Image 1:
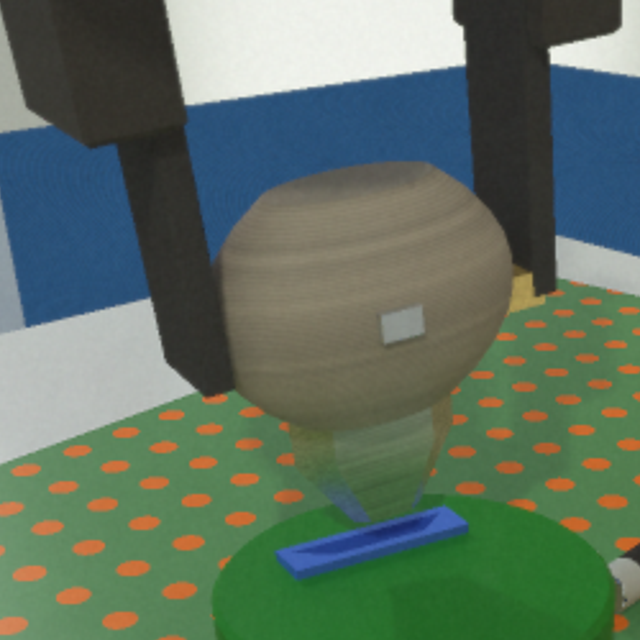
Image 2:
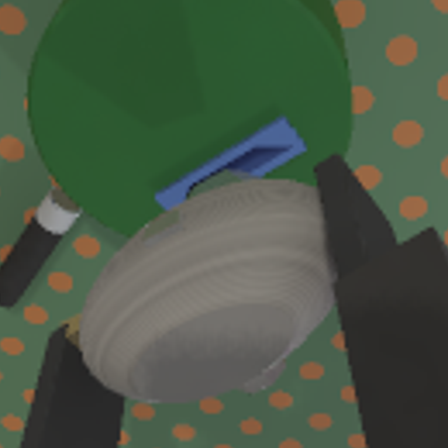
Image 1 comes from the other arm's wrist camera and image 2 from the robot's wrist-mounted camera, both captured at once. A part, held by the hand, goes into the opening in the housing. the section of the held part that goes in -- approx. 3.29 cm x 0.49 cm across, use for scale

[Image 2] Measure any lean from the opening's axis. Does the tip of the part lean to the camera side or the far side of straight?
It leans to the far side, by 5°.
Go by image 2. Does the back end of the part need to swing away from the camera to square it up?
Yes
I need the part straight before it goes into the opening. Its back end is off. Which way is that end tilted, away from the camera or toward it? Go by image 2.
Toward the camera.
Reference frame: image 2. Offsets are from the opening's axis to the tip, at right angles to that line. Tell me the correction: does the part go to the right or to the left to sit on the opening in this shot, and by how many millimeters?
To the right, 4 millimeters
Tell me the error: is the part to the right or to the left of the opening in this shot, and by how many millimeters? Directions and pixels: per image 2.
To the left, 4 millimeters
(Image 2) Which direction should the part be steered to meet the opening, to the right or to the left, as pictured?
It should be steered to the right.
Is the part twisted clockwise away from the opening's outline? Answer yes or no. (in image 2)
Yes
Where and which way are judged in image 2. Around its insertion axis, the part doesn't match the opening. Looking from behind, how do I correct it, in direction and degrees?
Counter-clockwise by 4°
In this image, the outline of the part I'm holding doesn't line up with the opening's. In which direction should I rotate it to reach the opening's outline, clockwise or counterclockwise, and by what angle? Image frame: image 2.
Counterclockwise, 4°.
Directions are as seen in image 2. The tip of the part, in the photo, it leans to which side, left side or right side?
left
